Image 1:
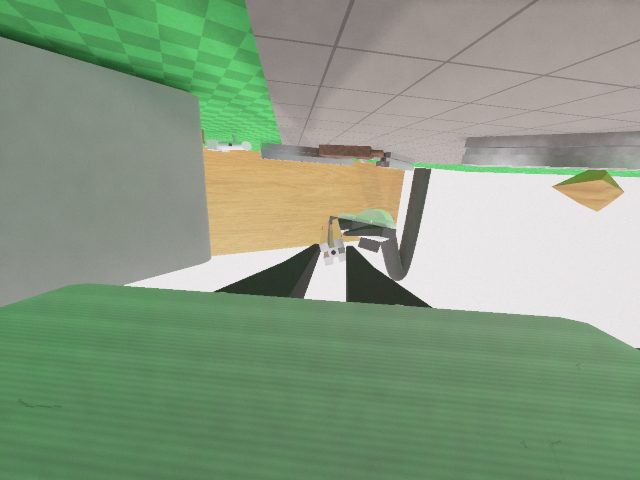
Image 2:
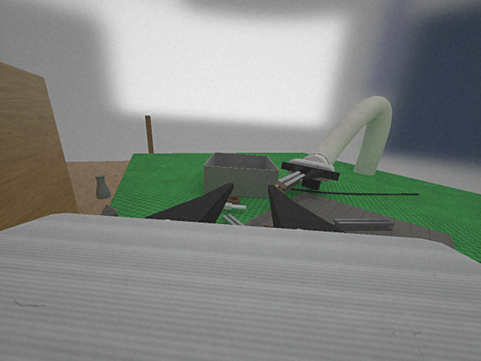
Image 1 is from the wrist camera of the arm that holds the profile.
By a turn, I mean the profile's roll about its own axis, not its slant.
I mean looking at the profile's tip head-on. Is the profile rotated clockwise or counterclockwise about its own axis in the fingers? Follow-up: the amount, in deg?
clockwise, 18.1 deg

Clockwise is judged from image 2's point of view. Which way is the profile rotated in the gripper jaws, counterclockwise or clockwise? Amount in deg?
clockwise, 18.1 deg
